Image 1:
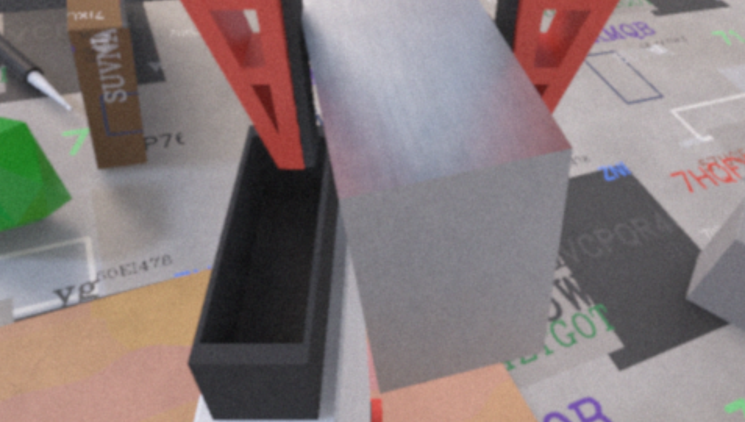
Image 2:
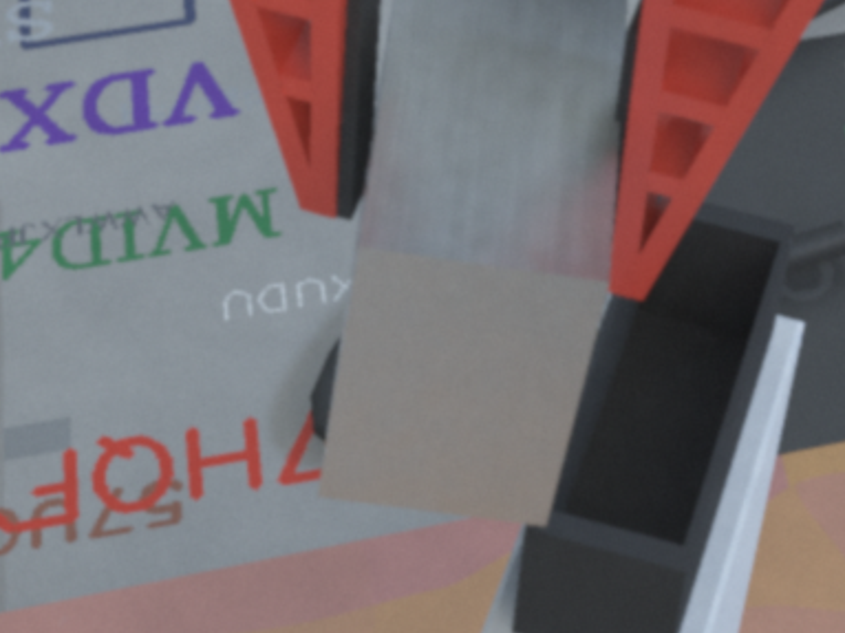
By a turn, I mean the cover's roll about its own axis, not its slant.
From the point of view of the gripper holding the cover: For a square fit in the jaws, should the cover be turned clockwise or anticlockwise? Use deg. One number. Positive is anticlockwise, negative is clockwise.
-12.7

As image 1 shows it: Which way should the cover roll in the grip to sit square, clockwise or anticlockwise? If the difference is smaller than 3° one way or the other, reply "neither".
Clockwise

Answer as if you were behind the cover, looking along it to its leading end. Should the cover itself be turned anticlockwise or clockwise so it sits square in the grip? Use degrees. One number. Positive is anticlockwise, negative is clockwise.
-12.7

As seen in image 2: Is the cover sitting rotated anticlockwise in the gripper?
Yes
